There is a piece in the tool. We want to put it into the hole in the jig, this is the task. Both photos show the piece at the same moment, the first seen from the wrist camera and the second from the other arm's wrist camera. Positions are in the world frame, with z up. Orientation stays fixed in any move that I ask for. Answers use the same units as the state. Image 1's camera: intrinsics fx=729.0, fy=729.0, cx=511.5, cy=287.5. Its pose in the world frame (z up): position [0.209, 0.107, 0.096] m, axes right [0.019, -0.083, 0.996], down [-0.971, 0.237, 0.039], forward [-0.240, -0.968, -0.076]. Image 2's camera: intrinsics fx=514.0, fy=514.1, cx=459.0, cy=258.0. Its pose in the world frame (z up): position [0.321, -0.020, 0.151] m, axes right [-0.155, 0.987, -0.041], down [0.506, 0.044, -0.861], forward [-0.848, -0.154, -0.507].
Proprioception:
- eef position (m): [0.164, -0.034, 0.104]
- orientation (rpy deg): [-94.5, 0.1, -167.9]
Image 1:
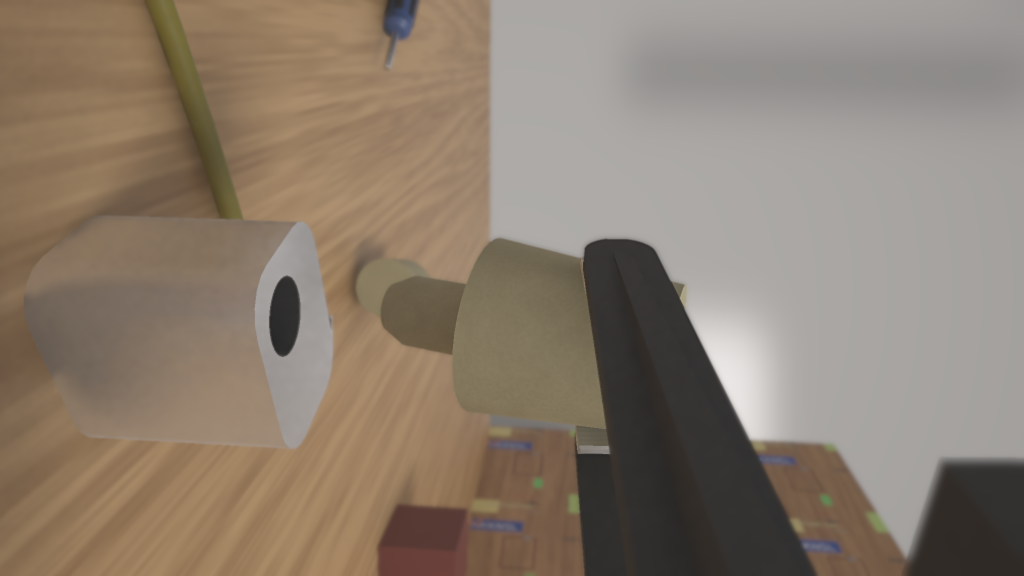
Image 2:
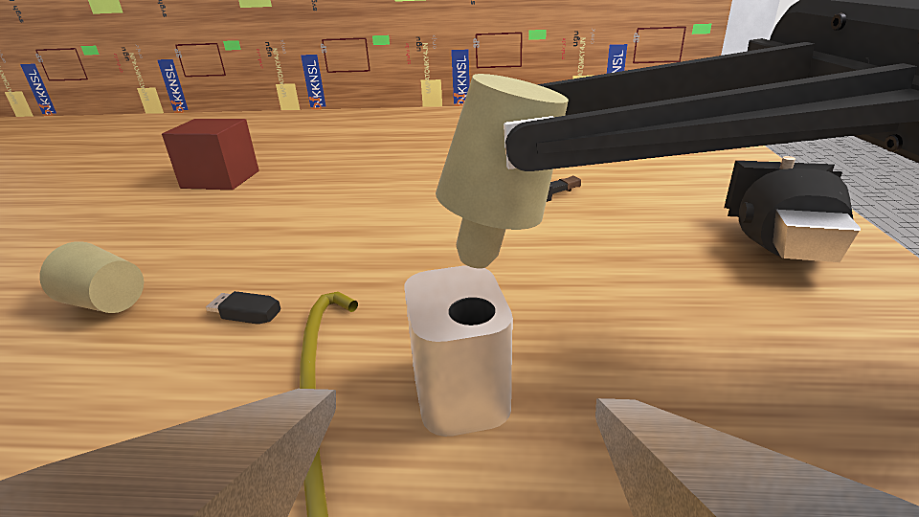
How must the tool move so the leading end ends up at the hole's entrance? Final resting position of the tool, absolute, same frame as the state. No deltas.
[0.160, -0.036, 0.079]
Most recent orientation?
[-94.5, 0.1, -167.9]
